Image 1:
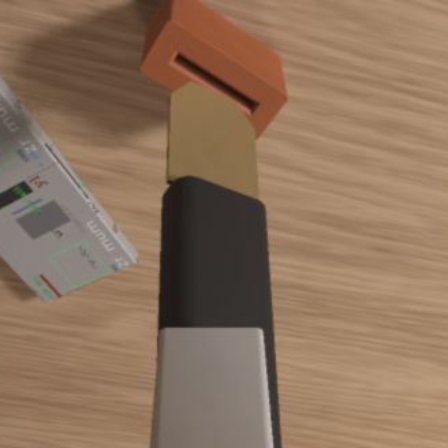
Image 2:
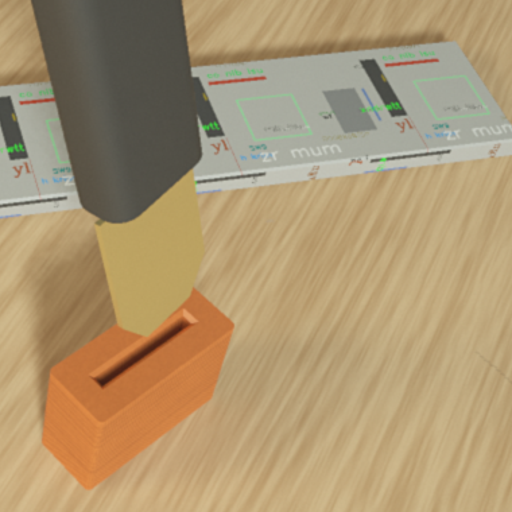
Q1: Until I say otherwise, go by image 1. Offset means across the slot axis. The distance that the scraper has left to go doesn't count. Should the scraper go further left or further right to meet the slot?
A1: right
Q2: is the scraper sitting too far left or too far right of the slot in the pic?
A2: too far left
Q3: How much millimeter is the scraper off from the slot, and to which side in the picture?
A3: 0.8 mm to the left
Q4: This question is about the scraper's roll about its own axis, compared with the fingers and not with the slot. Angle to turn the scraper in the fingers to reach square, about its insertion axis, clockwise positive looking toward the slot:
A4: -28.5°
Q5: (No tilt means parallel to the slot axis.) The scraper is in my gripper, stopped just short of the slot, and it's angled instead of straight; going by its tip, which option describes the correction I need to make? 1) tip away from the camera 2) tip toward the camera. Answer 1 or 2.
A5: 1
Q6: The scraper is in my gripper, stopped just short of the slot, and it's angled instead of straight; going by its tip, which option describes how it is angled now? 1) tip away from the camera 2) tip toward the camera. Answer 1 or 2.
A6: 2
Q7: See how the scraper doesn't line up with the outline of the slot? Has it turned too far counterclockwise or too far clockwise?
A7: counterclockwise
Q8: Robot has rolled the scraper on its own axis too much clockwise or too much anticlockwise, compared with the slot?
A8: anticlockwise
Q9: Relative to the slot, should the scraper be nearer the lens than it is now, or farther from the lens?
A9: Farther
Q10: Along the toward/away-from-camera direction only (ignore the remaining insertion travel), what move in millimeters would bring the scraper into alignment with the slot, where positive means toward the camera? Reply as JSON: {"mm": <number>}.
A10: {"mm": -2.9}
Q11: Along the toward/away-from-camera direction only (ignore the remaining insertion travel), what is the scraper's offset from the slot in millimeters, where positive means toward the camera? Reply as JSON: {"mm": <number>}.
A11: {"mm": 2.9}
